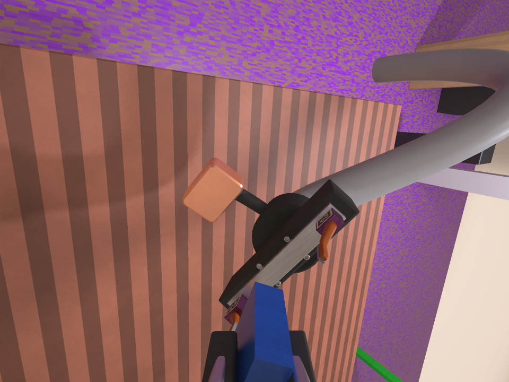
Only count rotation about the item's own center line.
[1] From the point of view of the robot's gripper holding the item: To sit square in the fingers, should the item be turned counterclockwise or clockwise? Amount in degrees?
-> 20° counterclockwise
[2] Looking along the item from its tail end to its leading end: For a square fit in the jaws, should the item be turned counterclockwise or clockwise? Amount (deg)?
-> 20° counterclockwise
